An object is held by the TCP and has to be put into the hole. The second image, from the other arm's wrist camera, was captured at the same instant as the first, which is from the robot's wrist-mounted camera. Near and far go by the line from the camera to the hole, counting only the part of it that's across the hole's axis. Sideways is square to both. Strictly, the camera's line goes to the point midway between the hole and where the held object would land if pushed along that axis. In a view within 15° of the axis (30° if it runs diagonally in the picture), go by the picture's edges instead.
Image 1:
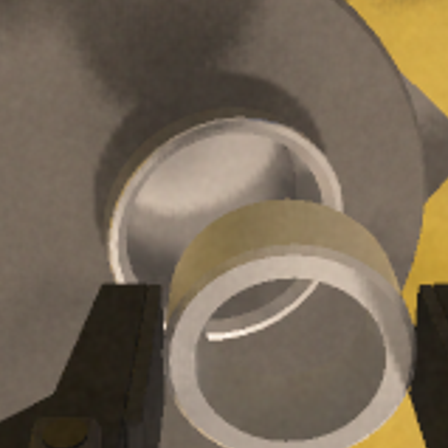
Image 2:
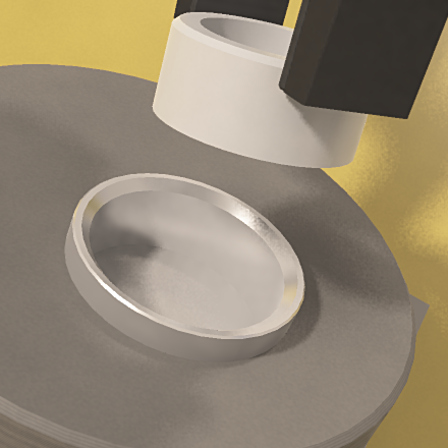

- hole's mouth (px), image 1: (231, 234)
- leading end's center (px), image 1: (282, 303)
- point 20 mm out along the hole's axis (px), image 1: (264, 286)
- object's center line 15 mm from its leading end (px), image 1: (289, 358)
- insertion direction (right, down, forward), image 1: [-0.28, -0.33, 0.90]
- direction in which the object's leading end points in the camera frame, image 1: [0.00, -0.33, 0.95]
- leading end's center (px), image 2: (253, 129)
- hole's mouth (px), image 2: (191, 248)
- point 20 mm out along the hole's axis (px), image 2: (226, 167)
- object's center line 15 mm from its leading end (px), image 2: (276, 46)
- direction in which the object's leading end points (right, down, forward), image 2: [-0.21, 0.89, 0.40]
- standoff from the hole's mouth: 28.9 mm
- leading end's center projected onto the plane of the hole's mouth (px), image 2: (200, 249)
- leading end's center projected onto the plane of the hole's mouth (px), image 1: (231, 225)
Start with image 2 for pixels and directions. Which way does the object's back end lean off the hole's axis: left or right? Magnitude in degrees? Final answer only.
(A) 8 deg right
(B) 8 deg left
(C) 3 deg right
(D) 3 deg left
B
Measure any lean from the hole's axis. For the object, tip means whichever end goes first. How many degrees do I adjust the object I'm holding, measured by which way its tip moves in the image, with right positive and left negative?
-8°
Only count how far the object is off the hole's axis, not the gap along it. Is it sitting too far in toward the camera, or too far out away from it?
Too far out away from it
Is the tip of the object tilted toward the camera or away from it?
toward
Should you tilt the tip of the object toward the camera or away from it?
away
